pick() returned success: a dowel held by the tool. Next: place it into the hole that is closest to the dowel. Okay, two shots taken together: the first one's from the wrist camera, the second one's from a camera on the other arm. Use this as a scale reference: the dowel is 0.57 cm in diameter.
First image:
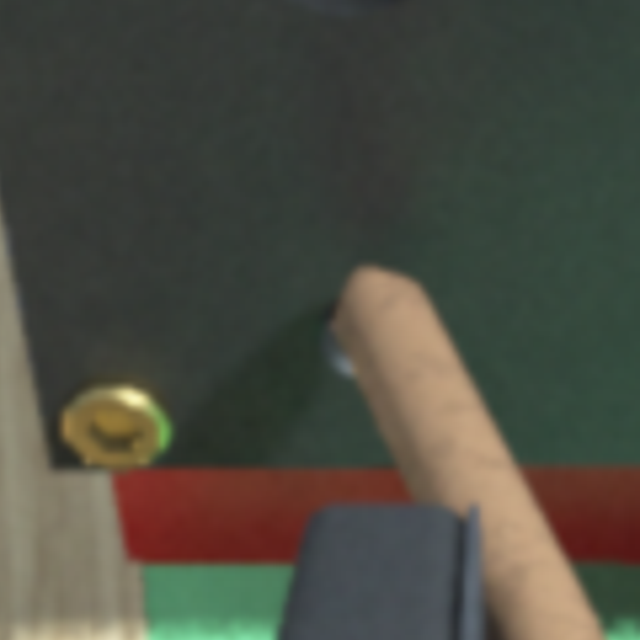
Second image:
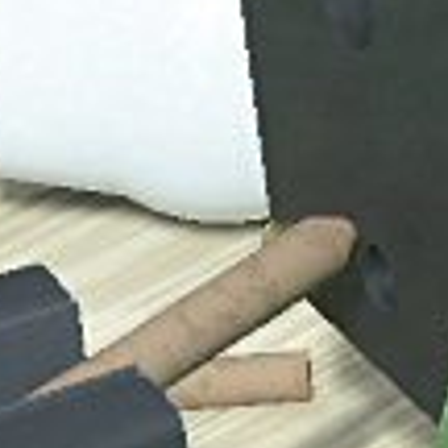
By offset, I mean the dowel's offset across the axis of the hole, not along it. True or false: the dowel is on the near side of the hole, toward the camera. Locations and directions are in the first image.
True
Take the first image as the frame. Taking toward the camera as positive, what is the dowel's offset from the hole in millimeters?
5.6 mm
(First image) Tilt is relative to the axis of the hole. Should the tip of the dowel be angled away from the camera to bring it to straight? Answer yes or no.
no
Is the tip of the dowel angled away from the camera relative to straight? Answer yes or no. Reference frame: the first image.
yes
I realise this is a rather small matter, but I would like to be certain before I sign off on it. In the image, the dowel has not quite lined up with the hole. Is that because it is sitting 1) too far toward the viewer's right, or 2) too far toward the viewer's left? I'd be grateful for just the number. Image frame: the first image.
2
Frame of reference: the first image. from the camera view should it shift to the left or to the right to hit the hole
to the right
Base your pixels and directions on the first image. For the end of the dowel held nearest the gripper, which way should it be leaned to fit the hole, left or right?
left
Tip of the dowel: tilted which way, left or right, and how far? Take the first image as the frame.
20° to the left
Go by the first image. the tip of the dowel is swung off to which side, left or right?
left
